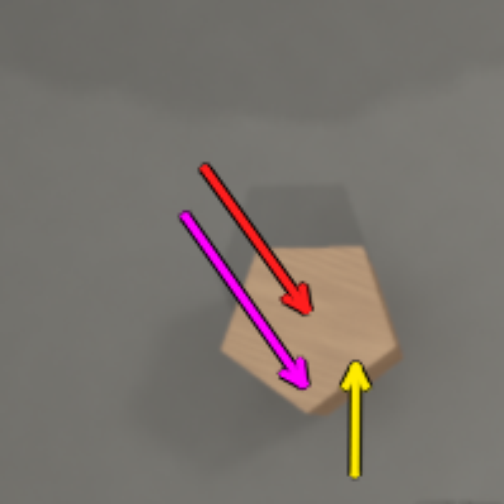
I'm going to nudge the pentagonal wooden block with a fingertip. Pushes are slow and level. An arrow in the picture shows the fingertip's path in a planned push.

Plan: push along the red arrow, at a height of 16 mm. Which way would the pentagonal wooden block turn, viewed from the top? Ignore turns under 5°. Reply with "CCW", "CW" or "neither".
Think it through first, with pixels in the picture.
The push goes from [204, 168] to [306, 309].
In the picture, it goes mostly down.
The center of mass is at [319, 328].
The push's line passes through the center of mass.
Pushing down, through the center of mass, slides it with almost no turn.
Answer: neither
